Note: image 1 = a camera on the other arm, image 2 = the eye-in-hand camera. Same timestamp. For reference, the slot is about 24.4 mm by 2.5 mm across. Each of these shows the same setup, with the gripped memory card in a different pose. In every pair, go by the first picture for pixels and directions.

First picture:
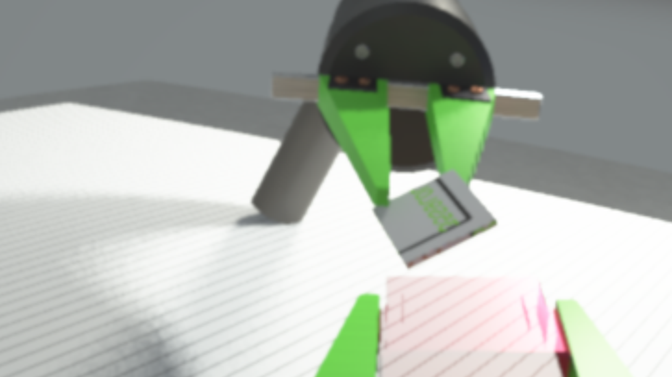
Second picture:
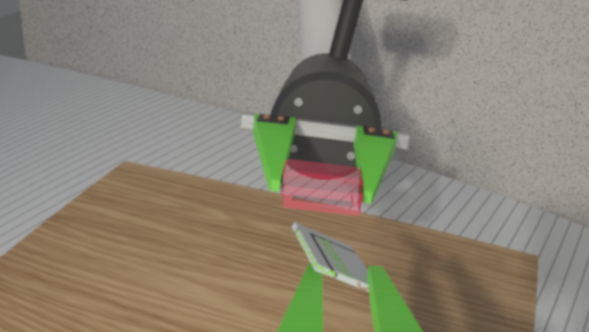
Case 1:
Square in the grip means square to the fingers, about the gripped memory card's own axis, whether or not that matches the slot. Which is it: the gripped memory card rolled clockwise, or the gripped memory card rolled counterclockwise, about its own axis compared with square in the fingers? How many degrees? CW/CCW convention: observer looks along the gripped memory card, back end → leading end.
27 deg clockwise
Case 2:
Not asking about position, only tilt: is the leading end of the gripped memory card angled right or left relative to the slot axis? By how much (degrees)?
14 deg right
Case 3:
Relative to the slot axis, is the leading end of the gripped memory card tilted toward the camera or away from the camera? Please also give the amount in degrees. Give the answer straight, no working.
4 deg away
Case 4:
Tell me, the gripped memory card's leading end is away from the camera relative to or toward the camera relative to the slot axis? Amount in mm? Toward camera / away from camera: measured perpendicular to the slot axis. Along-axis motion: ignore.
2.4 mm away
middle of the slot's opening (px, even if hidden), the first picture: (462, 295)
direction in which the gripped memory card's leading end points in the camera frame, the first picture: [0.27, 0.47, -0.84]

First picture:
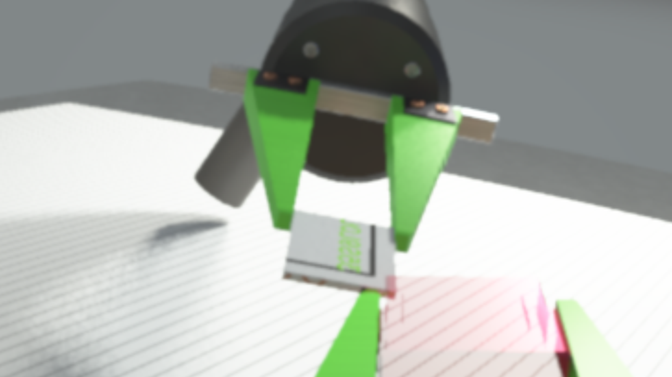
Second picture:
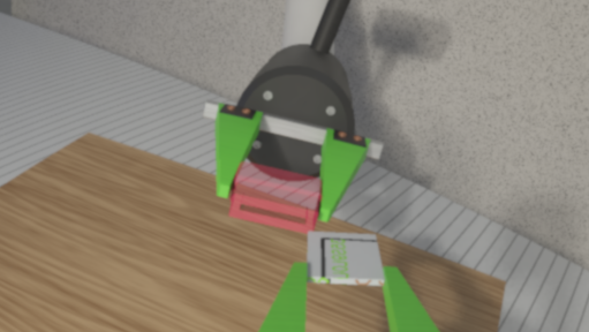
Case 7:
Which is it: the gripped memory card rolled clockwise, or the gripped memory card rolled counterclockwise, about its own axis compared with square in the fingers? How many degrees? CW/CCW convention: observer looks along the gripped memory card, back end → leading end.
0 deg
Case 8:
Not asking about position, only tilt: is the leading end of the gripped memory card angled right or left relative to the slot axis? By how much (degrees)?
0 deg
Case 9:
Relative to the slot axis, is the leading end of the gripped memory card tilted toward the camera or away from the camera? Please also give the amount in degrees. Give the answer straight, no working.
0 deg
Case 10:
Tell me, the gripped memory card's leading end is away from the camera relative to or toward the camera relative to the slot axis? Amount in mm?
1.4 mm toward
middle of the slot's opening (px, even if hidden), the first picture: (462, 295)
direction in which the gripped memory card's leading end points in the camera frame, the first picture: [0.01, 0.48, -0.88]
